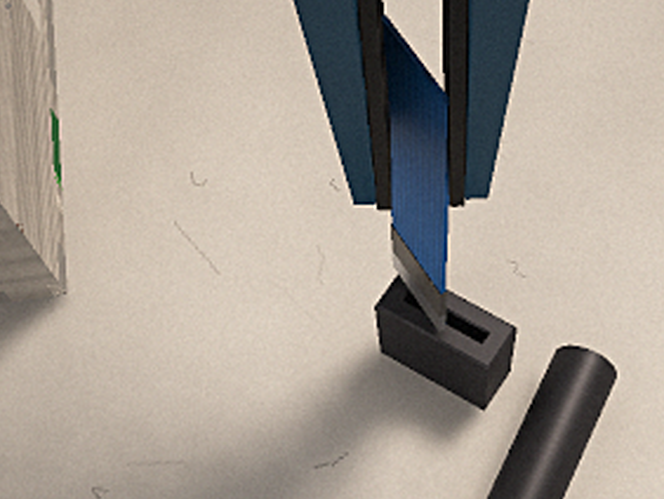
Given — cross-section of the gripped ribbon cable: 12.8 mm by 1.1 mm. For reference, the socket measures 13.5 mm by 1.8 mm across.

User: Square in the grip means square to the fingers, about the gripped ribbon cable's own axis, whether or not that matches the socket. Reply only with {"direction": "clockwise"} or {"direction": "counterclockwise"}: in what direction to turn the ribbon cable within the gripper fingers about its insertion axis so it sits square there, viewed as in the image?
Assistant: {"direction": "clockwise"}
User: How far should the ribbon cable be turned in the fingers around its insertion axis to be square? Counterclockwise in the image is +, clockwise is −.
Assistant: -30°
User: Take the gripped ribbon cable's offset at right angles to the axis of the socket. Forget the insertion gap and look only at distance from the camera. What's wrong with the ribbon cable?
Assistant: Too far from the camera.
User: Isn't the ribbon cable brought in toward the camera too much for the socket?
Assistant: No
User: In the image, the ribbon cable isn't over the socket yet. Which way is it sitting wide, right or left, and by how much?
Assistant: Left, 4 mm
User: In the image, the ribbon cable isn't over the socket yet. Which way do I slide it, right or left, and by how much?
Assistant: Right, 4 mm
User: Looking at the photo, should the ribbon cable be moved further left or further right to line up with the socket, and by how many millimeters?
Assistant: Further right, 4 mm
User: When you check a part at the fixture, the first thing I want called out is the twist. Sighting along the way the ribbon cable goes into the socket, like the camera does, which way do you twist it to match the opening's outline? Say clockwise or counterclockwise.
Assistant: counterclockwise
